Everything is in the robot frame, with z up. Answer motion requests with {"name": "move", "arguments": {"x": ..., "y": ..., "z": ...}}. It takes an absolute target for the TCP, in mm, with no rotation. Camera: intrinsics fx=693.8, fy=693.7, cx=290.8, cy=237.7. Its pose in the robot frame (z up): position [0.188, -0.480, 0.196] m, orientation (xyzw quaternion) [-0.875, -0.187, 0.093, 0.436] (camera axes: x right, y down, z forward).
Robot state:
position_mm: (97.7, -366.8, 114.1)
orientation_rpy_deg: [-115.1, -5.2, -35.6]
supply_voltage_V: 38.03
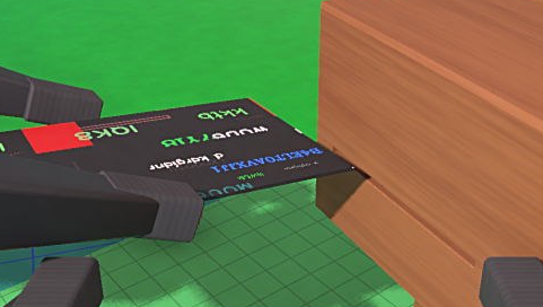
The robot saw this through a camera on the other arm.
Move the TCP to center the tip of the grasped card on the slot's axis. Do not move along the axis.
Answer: {"name": "move", "arguments": {"x": 125.3, "y": -386.9, "z": 109.7}}

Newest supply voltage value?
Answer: 38.03 V
